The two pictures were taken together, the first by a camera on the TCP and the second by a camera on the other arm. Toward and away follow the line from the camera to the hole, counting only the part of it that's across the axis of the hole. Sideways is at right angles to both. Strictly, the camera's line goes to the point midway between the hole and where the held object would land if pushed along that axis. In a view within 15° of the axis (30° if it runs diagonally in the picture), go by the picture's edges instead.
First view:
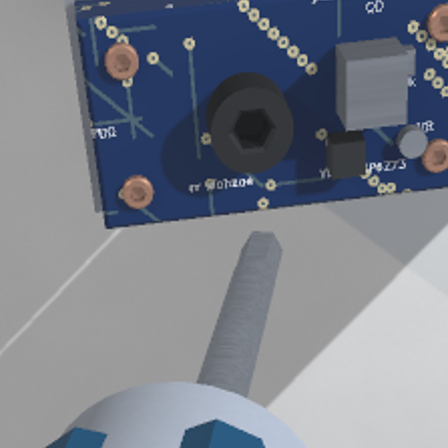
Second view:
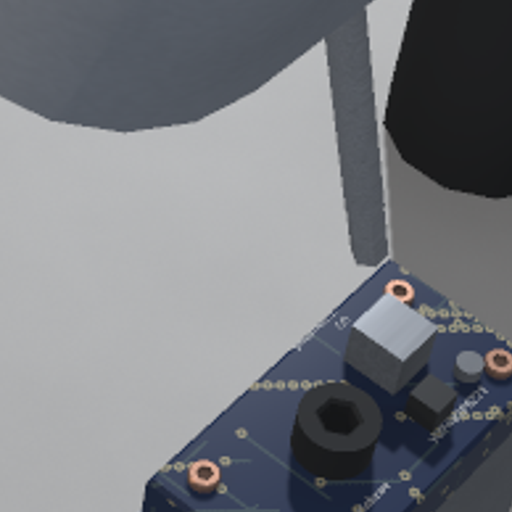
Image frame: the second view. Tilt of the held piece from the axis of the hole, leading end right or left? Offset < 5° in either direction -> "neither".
Right

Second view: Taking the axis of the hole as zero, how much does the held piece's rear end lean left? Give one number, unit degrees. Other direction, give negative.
12

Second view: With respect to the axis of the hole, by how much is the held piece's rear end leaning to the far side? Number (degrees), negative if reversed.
-9

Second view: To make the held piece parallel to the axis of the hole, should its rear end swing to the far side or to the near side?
Far side

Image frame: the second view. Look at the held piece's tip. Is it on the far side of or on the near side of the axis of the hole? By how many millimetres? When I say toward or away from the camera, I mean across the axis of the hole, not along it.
3.2 mm to the near side

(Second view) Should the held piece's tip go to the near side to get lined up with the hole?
No
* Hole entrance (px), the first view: (252,131)
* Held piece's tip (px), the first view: (262,248)
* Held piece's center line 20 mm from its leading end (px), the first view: (244,312)
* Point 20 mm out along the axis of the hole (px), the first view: (272,187)
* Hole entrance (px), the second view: (339,416)
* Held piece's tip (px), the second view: (369,253)
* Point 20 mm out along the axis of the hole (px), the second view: (364,325)
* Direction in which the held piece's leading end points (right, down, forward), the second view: [0.14, 0.57, 0.81]
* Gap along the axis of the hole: 37.5 mm
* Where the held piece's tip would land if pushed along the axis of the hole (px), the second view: (323,432)
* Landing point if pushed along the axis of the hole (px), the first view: (226,134)
